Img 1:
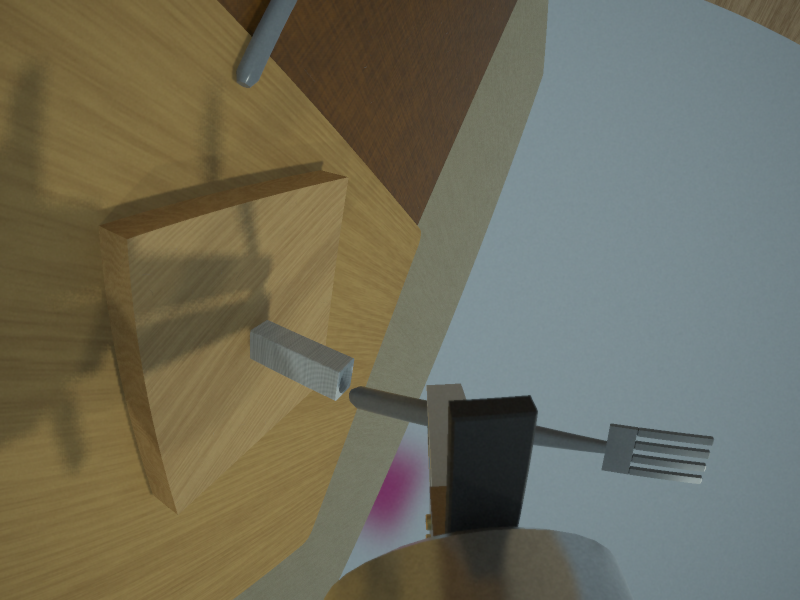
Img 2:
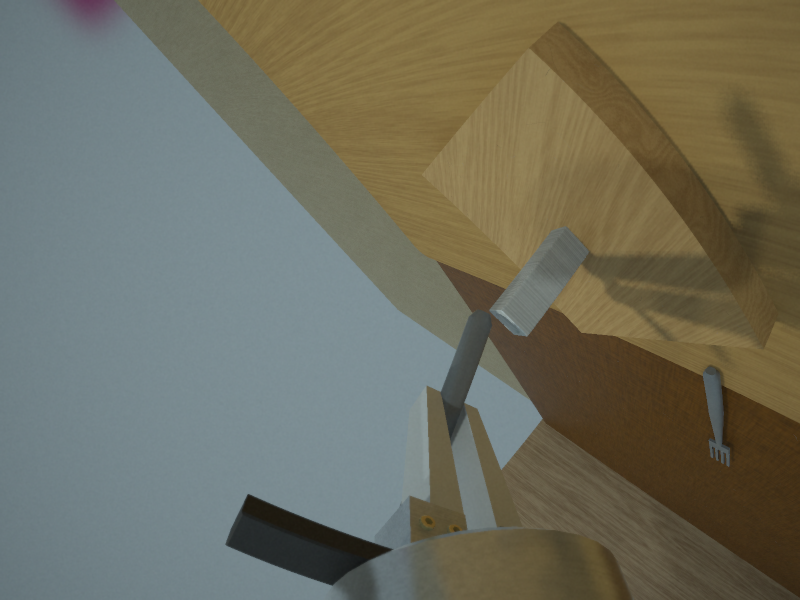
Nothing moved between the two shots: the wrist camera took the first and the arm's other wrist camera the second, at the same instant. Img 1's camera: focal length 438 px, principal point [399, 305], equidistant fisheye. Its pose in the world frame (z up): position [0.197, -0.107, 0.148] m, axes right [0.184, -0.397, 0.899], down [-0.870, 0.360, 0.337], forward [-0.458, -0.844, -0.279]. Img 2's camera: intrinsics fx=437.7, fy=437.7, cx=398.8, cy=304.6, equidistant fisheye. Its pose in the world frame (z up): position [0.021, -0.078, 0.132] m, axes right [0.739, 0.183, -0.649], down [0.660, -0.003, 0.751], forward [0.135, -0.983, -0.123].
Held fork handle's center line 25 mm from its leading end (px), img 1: [401, 407]
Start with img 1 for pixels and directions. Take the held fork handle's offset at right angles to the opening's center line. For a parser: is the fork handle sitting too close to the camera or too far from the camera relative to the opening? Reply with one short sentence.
It is too far from the camera.
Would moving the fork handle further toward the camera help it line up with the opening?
Yes
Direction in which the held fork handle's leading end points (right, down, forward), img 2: [0.36, -0.91, 0.19]
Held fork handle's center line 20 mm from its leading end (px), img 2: [466, 358]
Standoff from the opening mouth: 2.8 mm
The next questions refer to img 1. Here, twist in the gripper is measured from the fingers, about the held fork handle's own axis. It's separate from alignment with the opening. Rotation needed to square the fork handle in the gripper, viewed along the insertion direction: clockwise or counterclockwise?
Counterclockwise
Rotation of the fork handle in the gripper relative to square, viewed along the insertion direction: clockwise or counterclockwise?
Clockwise
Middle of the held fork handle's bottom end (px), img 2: [483, 312]
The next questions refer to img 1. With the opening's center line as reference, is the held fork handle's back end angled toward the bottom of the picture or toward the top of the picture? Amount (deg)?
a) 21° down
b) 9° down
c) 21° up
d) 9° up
d
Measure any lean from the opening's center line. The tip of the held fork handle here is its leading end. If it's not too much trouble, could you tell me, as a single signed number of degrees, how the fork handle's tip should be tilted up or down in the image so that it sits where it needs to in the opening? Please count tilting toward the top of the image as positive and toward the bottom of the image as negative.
+9°
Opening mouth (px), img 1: [345, 379]
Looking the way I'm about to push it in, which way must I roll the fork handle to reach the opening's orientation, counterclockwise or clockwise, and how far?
Counterclockwise, 6°.
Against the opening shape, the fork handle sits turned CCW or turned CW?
CW
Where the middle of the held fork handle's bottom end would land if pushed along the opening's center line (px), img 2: [487, 307]
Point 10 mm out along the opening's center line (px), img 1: [366, 389]
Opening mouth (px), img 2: [507, 323]
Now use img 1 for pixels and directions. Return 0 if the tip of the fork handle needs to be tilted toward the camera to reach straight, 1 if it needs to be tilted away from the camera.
0
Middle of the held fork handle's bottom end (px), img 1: [352, 395]
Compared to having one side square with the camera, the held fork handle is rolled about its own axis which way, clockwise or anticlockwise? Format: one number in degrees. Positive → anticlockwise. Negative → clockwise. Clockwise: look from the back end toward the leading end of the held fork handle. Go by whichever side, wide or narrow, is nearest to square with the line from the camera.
+31
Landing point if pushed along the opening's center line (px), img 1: [346, 393]
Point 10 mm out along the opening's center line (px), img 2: [492, 342]
